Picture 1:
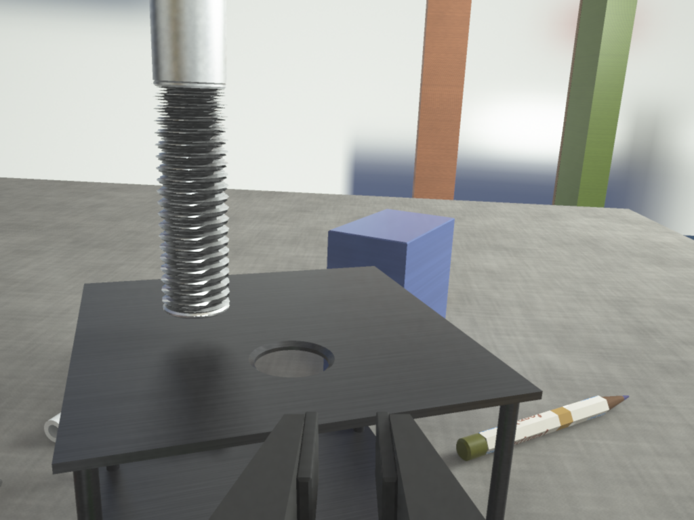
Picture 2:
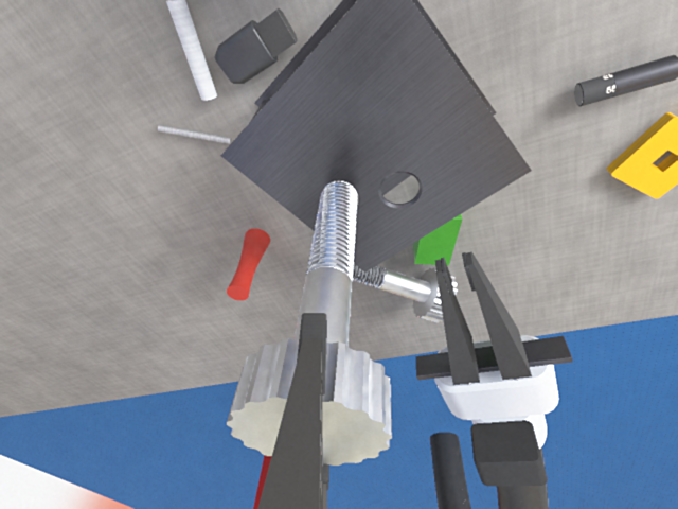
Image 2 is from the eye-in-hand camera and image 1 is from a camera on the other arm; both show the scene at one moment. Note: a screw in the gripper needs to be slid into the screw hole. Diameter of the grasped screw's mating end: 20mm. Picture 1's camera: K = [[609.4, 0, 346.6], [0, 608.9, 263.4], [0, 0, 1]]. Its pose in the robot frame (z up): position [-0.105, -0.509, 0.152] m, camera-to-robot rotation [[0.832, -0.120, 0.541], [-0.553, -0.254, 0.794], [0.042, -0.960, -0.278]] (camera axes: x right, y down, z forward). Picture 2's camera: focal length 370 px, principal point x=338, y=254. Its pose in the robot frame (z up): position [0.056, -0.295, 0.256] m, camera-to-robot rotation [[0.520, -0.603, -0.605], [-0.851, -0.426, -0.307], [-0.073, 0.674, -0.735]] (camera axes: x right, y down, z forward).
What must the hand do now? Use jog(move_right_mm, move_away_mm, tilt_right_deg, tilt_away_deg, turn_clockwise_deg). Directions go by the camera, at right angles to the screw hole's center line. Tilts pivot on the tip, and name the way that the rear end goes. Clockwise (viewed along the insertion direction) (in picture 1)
jog(27.1, -19.0, 0, 0, 0)
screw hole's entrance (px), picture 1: x=292, y=357
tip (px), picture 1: x=196, y=307
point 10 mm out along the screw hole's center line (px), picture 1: x=292, y=324
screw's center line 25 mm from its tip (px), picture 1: x=194, y=226
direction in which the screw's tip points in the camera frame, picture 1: [-0.04, 0.96, 0.28]
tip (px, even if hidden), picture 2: x=339, y=195
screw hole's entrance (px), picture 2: x=400, y=190
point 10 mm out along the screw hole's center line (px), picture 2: x=401, y=200
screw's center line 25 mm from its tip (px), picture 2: x=336, y=224
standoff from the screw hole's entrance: 8 mm
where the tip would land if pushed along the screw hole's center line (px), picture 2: x=340, y=187
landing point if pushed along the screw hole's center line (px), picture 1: x=197, y=333
